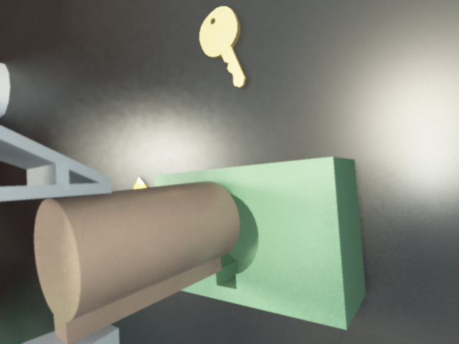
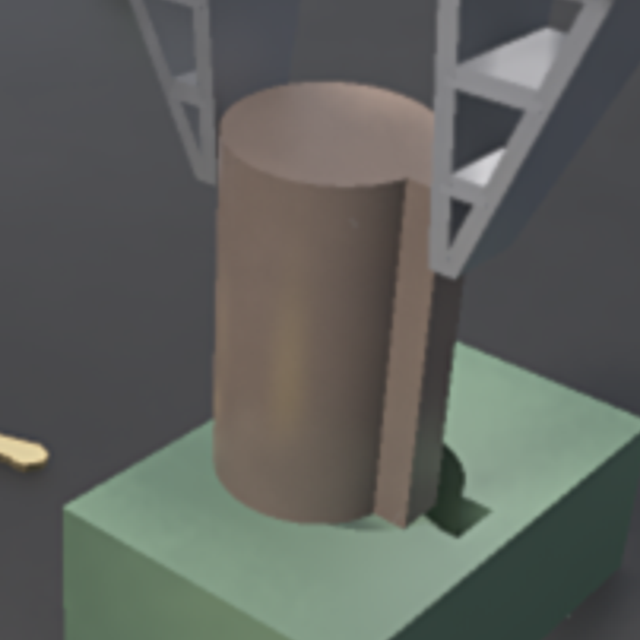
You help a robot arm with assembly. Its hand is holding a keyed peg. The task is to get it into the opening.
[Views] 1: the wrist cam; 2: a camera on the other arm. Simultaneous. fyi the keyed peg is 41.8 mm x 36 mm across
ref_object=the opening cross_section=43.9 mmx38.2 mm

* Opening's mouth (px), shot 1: [222, 233]
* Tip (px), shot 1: [209, 218]
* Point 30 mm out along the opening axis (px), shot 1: [174, 247]
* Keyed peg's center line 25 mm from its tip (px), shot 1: [166, 230]
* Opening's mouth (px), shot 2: [360, 468]
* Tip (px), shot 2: [312, 459]
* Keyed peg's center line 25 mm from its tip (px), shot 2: [319, 345]
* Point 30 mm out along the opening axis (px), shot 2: [375, 323]
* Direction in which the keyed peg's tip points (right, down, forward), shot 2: [-0.03, 0.83, 0.56]
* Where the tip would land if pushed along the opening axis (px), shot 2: [311, 467]
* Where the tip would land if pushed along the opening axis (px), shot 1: [212, 218]
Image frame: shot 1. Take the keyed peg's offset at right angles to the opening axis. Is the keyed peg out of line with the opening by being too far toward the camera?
No
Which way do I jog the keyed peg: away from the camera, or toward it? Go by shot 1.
toward
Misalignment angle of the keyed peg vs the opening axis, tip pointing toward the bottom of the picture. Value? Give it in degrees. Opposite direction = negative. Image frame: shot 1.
-1
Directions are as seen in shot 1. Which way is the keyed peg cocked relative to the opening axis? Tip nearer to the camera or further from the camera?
Nearer
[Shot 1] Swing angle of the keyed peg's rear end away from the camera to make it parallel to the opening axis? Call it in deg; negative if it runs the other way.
-5
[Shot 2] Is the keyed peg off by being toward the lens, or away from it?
Toward the lens, 1 mm.
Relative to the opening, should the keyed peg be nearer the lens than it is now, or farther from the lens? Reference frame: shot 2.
Farther
